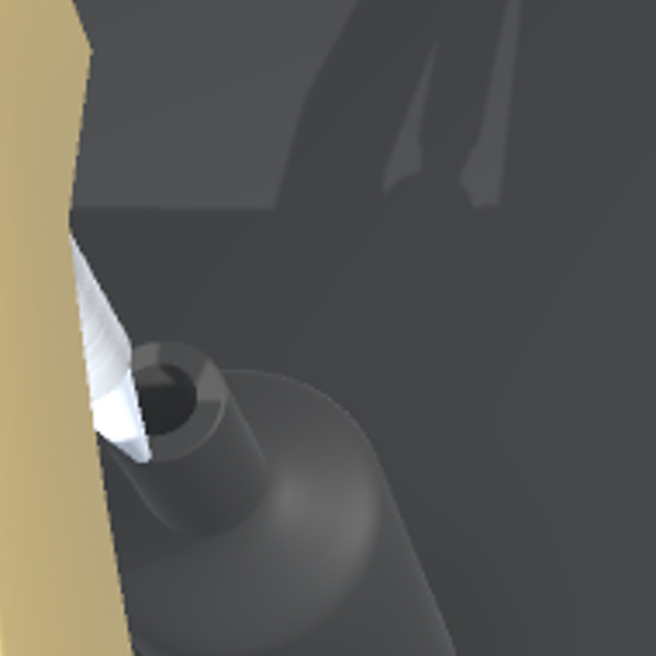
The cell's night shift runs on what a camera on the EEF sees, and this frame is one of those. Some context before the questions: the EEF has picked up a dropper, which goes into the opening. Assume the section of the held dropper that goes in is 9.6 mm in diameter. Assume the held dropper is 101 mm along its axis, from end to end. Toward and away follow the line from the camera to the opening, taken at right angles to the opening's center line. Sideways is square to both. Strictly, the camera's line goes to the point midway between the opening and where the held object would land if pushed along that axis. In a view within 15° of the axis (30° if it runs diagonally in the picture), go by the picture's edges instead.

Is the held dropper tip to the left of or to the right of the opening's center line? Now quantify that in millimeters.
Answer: 5.2 mm left
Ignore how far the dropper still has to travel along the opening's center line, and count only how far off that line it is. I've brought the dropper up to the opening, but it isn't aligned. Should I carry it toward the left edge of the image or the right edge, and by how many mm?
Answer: The right edge, 5.2 mm
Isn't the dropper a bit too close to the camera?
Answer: Yes
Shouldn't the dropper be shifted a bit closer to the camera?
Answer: No
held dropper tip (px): [142, 455]
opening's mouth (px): [157, 399]
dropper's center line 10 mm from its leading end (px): [116, 416]
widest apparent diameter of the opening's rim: 81 px
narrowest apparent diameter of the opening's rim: 70 px
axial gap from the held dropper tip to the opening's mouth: 3.5 mm
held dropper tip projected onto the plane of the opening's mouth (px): [151, 468]
